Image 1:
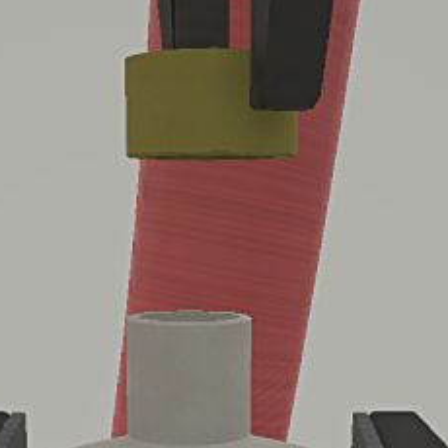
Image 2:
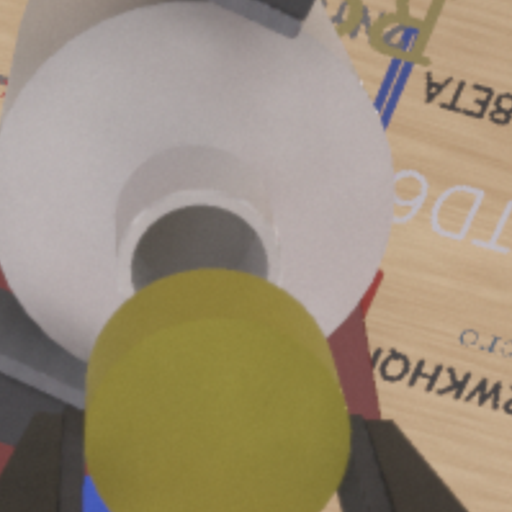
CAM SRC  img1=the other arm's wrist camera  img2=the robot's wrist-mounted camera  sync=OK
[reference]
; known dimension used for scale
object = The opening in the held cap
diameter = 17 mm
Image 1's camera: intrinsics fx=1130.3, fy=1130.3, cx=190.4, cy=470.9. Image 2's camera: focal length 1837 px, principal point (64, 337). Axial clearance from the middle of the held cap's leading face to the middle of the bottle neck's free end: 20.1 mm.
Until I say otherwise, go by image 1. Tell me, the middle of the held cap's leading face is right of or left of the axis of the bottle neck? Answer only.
Right
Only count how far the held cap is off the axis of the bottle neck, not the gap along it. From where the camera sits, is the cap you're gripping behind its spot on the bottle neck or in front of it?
Behind
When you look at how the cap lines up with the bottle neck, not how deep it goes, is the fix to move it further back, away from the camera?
No
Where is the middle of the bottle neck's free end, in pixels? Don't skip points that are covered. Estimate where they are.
(188, 316)
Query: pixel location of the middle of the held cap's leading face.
(211, 157)
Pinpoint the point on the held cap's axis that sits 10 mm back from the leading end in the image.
(211, 75)
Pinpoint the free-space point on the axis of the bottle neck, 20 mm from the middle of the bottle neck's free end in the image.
(187, 157)
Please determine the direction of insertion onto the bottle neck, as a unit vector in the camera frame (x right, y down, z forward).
[0.00, 0.97, 0.23]
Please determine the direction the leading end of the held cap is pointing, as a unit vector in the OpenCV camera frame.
[0.00, 0.97, 0.23]
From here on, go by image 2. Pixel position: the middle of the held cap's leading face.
(209, 383)
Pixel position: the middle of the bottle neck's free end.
(199, 270)
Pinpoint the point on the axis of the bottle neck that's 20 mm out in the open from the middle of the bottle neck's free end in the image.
(209, 349)
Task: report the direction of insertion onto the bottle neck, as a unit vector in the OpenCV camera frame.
[0.02, -0.38, 0.93]
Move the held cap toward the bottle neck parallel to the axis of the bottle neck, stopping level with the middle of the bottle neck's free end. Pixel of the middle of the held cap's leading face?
(199, 301)
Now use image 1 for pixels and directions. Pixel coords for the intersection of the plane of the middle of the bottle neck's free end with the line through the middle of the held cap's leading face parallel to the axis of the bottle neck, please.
(211, 315)
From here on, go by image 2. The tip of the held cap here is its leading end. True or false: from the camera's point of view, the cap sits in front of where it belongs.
False
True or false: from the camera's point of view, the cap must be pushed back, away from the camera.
False
